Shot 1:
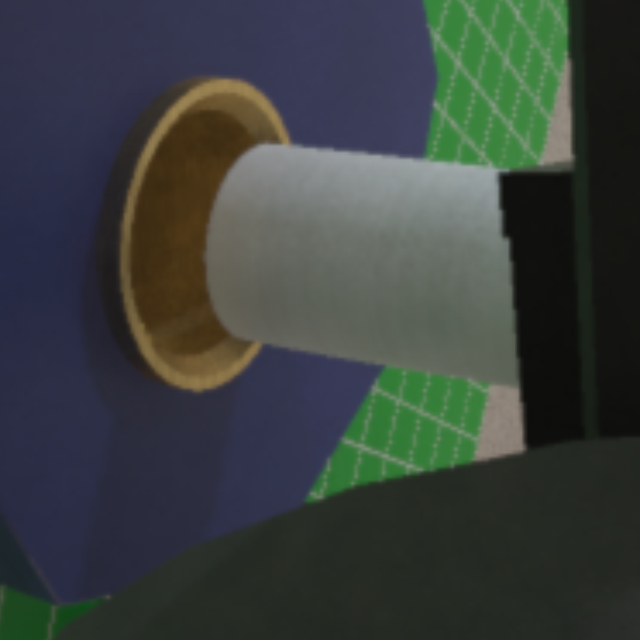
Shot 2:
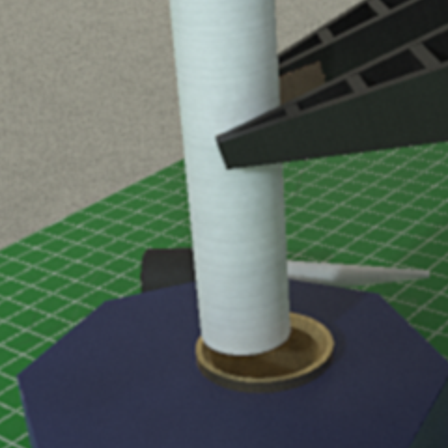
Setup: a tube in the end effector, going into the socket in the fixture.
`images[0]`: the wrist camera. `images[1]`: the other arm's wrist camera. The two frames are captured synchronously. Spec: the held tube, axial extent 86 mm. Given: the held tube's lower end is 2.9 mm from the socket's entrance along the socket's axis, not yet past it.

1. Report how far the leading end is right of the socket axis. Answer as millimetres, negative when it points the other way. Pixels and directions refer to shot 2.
-4.2
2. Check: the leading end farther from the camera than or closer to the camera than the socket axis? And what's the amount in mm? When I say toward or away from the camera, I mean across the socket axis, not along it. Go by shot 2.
farther, 2.1 mm
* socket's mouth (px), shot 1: [218, 235]
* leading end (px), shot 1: [262, 242]
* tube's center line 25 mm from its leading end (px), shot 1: [465, 271]
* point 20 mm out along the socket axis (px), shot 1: [377, 258]
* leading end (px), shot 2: [245, 331]
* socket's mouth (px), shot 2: [264, 344]
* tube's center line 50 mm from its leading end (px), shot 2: [232, 137]
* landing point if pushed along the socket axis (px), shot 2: [246, 341]
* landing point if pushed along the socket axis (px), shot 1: [241, 239]
